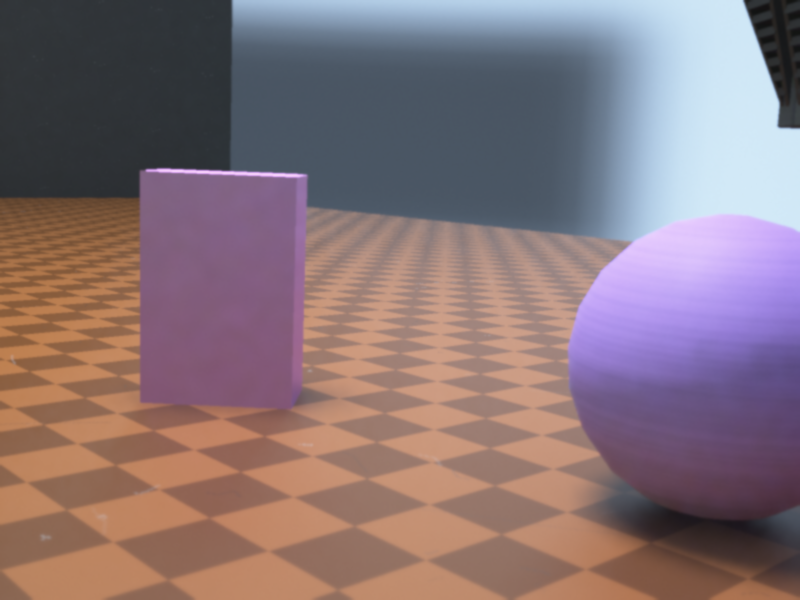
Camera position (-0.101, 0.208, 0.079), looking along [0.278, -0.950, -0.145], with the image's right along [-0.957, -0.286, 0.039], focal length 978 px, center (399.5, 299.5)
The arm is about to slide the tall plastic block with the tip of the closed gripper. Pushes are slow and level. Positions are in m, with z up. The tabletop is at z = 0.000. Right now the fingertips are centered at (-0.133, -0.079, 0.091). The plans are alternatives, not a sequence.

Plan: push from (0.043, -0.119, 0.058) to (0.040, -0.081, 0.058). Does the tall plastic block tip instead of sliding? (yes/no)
yes

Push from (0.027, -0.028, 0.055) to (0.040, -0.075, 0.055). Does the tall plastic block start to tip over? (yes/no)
yes
